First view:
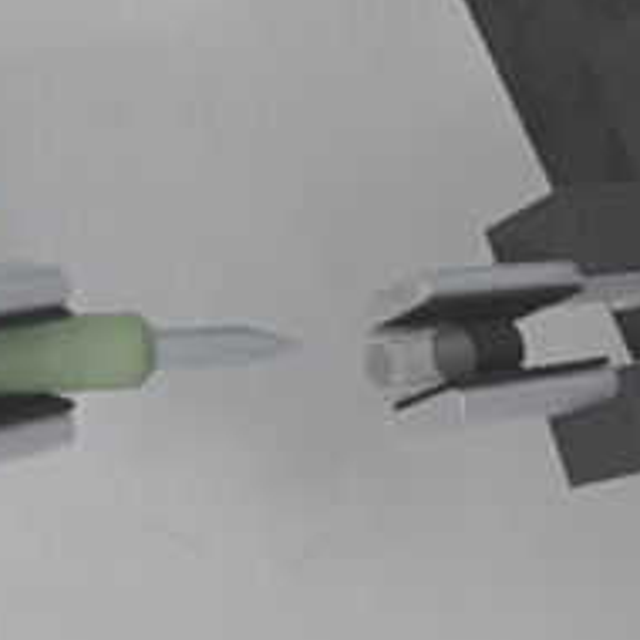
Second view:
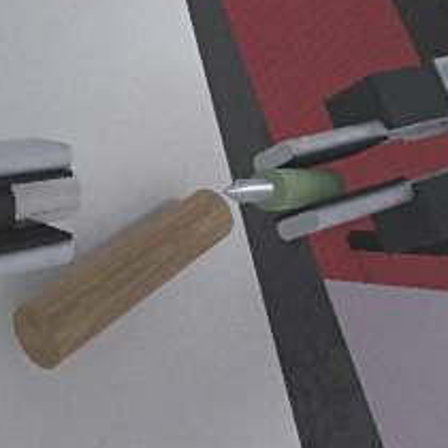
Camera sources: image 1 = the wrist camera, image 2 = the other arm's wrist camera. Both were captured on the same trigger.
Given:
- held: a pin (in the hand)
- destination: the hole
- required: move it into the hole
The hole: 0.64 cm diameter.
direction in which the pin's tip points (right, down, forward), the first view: [0.99, 0.00, 0.17]
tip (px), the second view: (224, 192)
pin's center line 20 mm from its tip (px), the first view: (140, 350)
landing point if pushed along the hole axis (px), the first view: (453, 321)
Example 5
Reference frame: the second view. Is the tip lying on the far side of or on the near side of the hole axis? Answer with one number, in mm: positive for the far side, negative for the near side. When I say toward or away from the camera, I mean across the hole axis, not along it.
-17
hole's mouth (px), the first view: (379, 365)
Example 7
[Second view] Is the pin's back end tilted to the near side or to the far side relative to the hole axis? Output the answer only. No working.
far side
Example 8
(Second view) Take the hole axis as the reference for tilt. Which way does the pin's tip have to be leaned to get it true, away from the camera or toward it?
Away
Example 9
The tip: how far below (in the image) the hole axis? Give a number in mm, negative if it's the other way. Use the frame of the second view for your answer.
+6
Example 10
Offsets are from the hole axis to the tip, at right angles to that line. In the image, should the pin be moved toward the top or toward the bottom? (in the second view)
Top
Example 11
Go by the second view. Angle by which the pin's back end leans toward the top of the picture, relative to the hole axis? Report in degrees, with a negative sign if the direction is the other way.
-4.5
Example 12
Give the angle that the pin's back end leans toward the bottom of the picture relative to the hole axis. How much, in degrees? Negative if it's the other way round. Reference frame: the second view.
+4.5
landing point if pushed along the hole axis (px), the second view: (123, 213)
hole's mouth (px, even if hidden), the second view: (66, 191)
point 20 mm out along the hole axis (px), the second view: (145, 177)
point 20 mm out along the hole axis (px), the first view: (265, 384)
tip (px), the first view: (299, 344)
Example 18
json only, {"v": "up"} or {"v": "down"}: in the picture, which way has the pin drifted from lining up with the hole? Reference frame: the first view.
{"v": "up"}
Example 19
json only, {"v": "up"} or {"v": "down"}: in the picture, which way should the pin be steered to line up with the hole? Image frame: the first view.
{"v": "down"}
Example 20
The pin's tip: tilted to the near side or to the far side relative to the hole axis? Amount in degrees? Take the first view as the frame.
18.2° to the near side
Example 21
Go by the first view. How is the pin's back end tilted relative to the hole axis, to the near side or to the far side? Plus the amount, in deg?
18.2° to the far side
